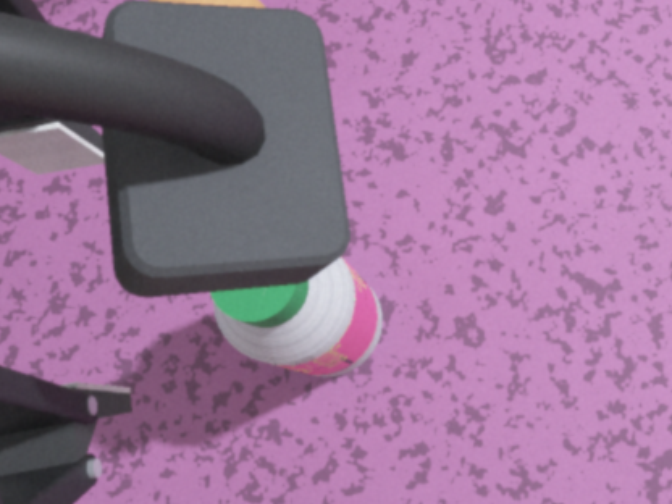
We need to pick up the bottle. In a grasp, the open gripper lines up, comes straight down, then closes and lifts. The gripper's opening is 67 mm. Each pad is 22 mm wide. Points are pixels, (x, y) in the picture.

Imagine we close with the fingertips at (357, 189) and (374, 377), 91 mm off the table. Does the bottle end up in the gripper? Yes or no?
No
